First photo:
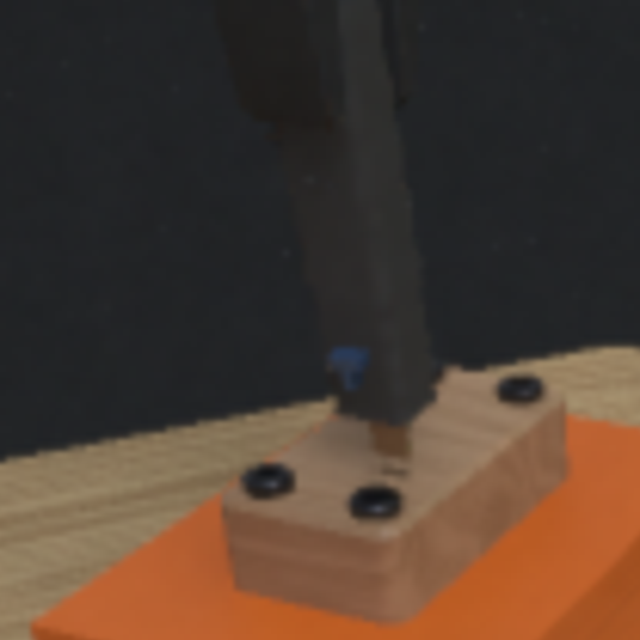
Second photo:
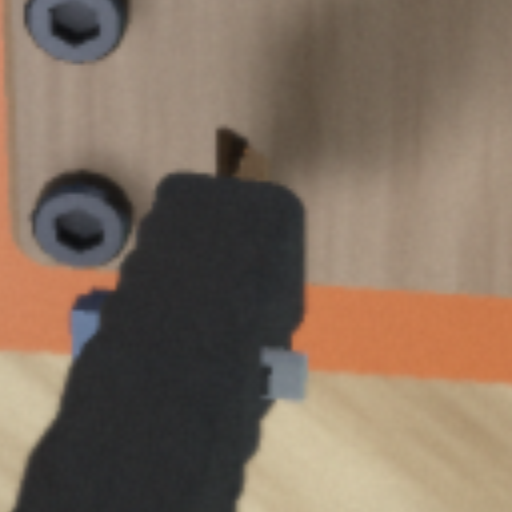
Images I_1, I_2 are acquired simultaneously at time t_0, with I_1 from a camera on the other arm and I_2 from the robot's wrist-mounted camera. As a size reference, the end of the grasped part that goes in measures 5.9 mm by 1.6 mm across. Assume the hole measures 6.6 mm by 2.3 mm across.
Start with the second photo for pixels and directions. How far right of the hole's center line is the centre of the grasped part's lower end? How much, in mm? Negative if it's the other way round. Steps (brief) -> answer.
Leading end at [258, 183], hole at [232, 168]
Gap along the axis ≈ 1.6 mm
Pushed straight in, it lands at [261, 169]
Its miss has a component of 28.3 px right
Scale that way ≈ 14.65 px/mm
Offset = 28.3 / 14.65 = 1.9 mm
So: +1.9
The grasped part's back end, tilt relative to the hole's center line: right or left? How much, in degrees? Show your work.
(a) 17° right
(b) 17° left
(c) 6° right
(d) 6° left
Leading end at [258, 183]
30 mm back along its center line: [137, 483]
If it were straight, that would be at [193, 489]
The difference has a component of 55.6 px left
At about 17.39 px/mm, that's 55.6 / 17.39 = 3.2 mm
Its back end leans asin(3.2 / 30) = 6° that way, so its leading end points right
So: d
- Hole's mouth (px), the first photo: [389, 471]
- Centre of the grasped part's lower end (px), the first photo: [396, 454]
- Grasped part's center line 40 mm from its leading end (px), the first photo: [345, 172]
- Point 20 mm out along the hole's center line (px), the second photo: [189, 357]
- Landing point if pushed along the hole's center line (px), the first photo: [397, 465]
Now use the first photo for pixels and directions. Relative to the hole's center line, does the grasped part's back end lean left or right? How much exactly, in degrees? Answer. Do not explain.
Left, 4°
